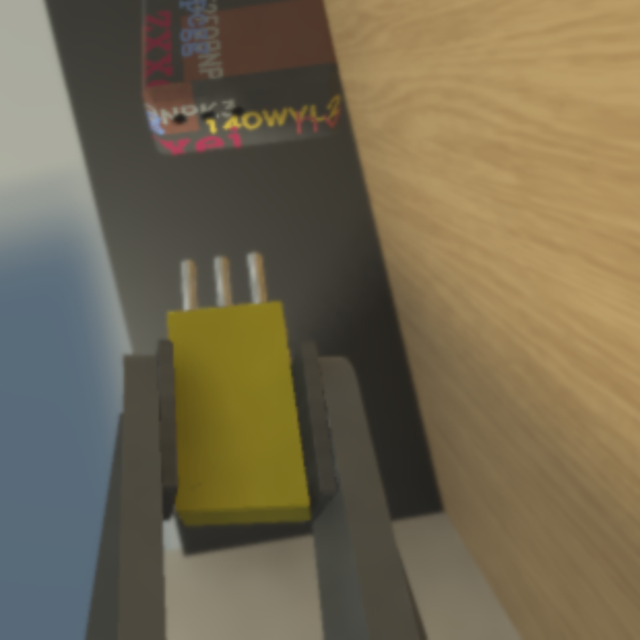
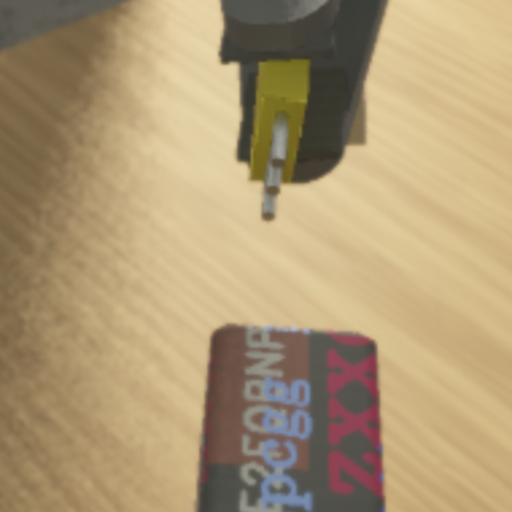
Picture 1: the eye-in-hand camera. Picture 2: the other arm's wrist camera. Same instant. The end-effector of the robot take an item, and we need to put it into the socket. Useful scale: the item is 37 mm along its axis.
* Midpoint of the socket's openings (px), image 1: (209, 116)
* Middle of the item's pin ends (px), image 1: (220, 260)
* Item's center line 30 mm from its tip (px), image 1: (239, 459)
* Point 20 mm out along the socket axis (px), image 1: (215, 207)
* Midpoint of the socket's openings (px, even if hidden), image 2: (268, 371)
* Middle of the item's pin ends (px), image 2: (273, 190)
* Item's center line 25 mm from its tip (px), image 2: (281, 70)
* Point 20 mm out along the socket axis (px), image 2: (270, 244)
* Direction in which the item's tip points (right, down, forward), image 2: [-0.16, 0.79, -0.59]
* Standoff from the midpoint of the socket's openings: 29.8 mm
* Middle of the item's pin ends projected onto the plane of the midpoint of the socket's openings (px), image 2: (269, 372)
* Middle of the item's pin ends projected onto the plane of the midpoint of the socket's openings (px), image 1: (210, 116)
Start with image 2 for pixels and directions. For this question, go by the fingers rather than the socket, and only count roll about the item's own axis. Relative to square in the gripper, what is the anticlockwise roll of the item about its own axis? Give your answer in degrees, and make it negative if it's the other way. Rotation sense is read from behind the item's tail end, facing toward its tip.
13
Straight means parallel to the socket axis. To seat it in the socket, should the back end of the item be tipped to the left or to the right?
left
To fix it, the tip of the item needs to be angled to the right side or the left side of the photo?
It needs to be angled to the right side.
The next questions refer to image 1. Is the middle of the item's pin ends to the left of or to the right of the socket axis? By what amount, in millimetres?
Right, 0.2 mm
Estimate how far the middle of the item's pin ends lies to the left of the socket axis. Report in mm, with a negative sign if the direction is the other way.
-0.2
